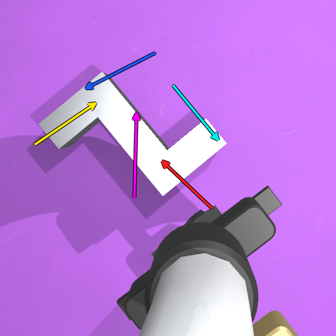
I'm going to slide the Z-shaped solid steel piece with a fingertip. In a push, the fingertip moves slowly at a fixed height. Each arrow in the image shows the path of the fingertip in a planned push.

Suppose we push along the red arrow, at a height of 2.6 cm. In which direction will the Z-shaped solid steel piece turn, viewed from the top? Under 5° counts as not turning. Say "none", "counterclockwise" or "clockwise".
none
